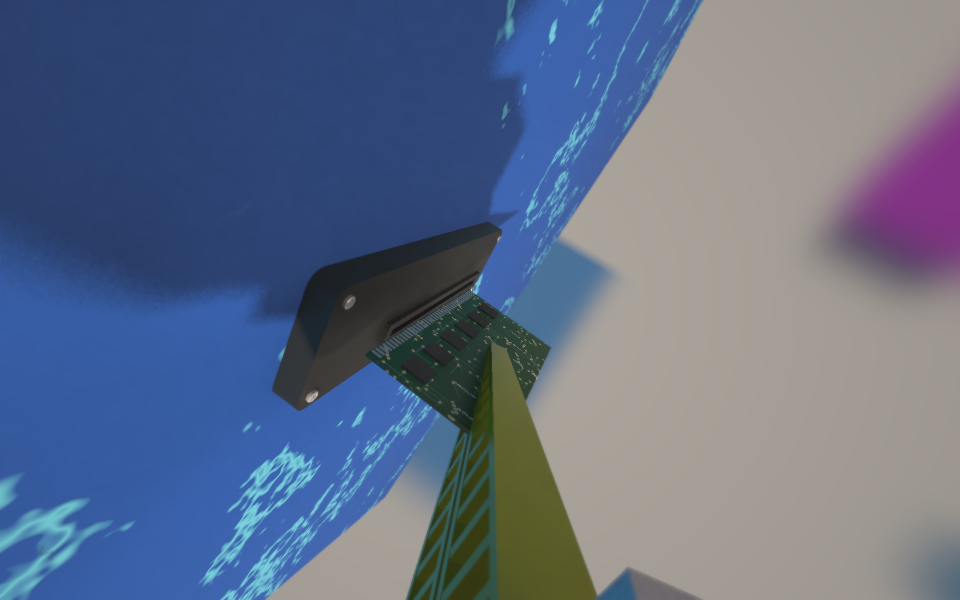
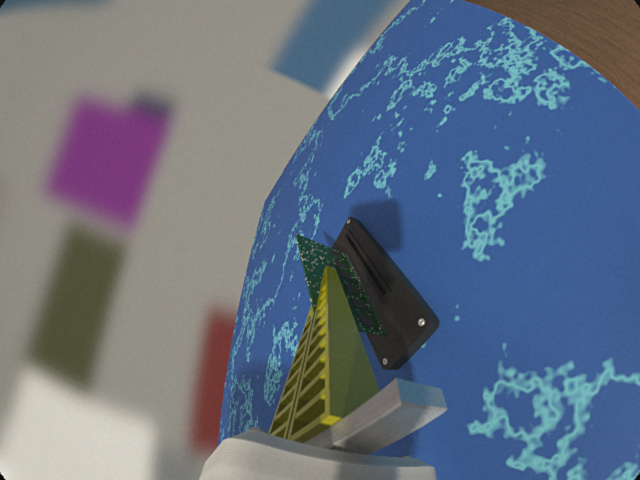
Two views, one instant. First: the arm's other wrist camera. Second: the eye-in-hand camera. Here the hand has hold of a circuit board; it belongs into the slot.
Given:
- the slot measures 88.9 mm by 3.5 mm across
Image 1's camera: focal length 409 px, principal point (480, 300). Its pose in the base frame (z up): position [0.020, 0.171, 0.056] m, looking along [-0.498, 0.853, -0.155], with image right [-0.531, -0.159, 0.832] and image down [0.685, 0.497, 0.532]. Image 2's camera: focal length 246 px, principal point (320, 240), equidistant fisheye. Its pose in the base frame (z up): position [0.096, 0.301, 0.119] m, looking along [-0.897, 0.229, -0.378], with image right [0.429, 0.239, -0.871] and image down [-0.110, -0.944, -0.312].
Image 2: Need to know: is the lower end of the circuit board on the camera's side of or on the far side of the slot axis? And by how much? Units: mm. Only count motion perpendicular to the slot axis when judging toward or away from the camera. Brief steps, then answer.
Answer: Image 2: leading end at (364, 288), slot at (362, 259)
Image 1: leading end at (429, 314), slot at (441, 301)
Let g be the gap along the axis, d the offset away from image 2's camera, and s the offset downward in image 2
s ≈ 20.7 mm
In image 2 it looks -8.3 mm out along the axis: 0.84 g + 0.54 d - 0.03 s = -8.3
In image 1 it looks 6.7 mm across the axis (down is positive): -0.8 d - 0.6 s = 6.7
Solving: g = 6.2 mm, d = -23.9 mm
=> camera's side, 23.9 mm

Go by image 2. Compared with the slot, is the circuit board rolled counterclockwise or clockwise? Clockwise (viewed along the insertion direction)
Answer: clockwise

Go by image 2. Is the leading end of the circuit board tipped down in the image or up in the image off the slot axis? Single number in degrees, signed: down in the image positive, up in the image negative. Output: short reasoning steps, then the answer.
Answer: Leading end at (364, 288)
30 mm back along its center line: (328, 276)
If it were straight, that would be at (327, 278)
The difference has a component of 2.0 px up in the image
At about 1.54 px/mm, that's 2.0 / 1.54 = 1.3 mm
Its back end leans asin(1.3 / 30) = 2° that way, so its leading end points down in the image
=> +2

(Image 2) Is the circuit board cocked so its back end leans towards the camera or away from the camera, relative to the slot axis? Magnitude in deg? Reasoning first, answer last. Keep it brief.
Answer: Leading end at (364, 288)
30 mm back along its center line: (328, 276)
If it were straight, that would be at (327, 278)
The difference has a component of 0.5 px towards the camera
At about 0.7 px/mm, that's 0.5 / 0.7 = 0.7 mm
Its back end leans asin(0.7 / 30) = 1° that way, so its leading end points away from the camera
=> towards, 1 deg
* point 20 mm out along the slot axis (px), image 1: (476, 324)
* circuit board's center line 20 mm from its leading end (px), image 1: (470, 344)
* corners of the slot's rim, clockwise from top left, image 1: (393, 329), (475, 278), (472, 283), (389, 336)
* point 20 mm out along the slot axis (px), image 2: (341, 251)
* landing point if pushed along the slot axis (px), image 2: (370, 290)
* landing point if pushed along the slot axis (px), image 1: (416, 305)

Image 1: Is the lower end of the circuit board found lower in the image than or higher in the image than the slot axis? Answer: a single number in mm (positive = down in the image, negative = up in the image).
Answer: +7.2
